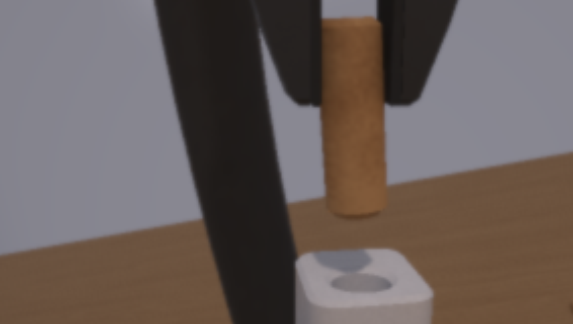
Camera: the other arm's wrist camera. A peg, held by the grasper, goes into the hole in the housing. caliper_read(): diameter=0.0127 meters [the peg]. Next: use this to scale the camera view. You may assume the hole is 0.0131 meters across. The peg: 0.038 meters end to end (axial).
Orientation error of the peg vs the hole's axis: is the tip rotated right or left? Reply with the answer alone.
Right
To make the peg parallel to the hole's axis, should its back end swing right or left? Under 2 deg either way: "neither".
Right
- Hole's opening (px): (361, 278)
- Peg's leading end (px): (357, 212)
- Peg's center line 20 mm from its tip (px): (352, 115)
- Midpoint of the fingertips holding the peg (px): (349, 103)
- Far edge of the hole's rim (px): (361, 267)
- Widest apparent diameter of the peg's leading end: 46 px
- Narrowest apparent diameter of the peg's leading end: 13 px
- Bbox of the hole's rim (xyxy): [330, 267, 391, 290]
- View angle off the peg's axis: 73 deg
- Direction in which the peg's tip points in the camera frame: [0.04, 0.95, 0.30]
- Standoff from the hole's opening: 15.2 mm
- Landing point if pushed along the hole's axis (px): (355, 281)
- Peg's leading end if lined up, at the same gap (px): (362, 210)
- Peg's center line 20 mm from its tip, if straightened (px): (358, 115)
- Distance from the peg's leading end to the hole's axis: 2.0 mm
